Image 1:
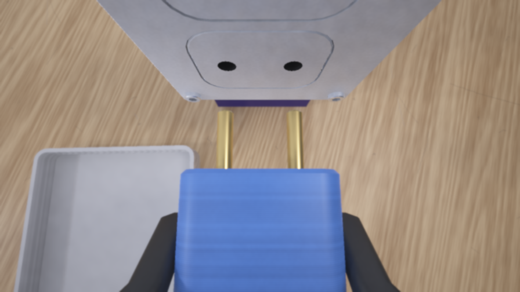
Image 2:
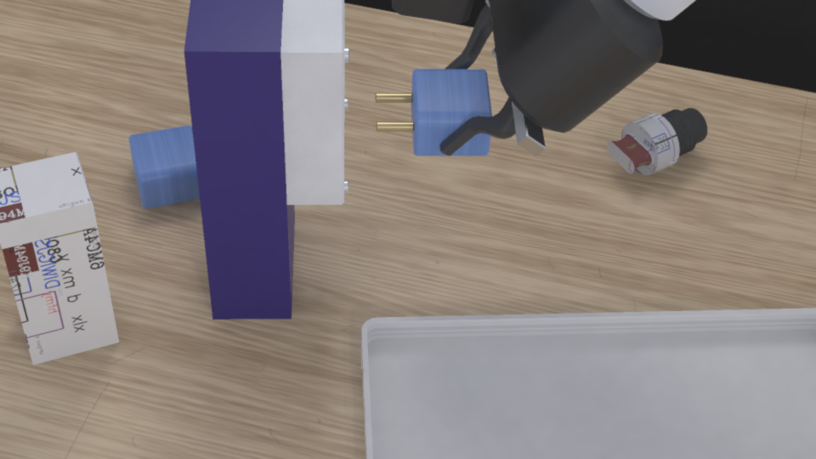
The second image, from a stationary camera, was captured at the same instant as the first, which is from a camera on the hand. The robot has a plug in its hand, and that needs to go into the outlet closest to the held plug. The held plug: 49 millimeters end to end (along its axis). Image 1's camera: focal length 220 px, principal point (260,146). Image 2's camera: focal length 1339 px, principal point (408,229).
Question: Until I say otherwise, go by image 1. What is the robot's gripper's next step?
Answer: It's lined up and straight, so slide it straight in.

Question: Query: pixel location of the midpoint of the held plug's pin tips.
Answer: (260,111)

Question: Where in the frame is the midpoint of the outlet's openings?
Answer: (260,66)

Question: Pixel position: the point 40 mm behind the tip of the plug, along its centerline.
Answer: (260,267)

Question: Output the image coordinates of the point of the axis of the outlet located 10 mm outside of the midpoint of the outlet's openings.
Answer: (260,99)

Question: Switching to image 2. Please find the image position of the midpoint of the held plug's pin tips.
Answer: (375,112)

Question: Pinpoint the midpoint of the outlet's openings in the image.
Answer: (344,111)

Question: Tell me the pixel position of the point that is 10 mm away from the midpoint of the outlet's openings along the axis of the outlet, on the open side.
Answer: (367,112)

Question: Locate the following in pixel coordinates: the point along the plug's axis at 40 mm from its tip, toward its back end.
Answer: (466,112)

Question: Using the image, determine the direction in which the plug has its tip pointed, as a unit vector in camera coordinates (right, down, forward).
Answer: [-1.00, 0.00, -0.05]

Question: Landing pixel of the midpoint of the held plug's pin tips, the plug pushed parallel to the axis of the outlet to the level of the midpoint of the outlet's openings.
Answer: (344,111)

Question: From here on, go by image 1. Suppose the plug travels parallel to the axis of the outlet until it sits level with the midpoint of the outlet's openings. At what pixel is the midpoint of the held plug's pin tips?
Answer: (260,66)
